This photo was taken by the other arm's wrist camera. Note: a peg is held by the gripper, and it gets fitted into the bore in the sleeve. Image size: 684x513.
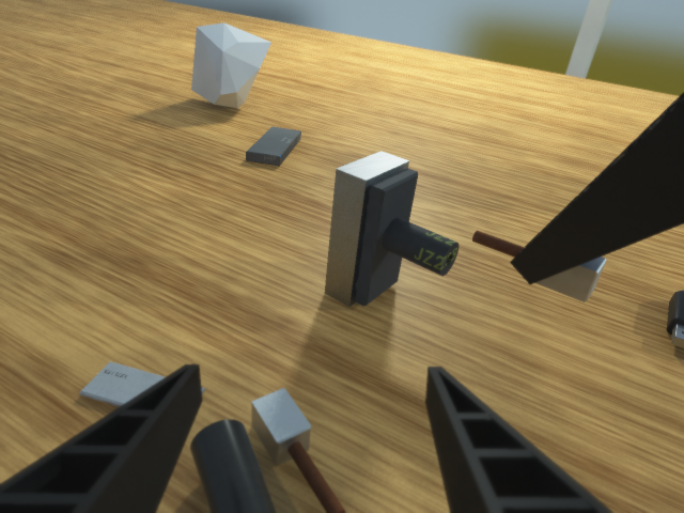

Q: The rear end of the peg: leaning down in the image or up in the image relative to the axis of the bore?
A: up
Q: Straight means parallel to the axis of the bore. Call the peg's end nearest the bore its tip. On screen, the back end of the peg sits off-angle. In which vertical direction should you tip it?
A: Down
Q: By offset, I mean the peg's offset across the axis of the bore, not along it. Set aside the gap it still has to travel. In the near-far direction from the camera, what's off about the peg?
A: It's too near the camera.
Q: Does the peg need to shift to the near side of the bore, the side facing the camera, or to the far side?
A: far
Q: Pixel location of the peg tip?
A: (475, 236)
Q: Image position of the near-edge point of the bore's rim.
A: (447, 258)
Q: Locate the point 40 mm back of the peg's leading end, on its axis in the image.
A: (585, 276)
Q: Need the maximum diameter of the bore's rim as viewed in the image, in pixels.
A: 13 px
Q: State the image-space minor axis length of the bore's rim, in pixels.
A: 4 px
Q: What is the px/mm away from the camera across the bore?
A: 0.7
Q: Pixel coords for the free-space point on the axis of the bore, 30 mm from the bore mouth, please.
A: (520, 290)
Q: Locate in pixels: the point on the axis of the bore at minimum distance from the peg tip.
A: (468, 267)
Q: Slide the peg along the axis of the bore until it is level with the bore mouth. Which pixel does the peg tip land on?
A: (454, 227)
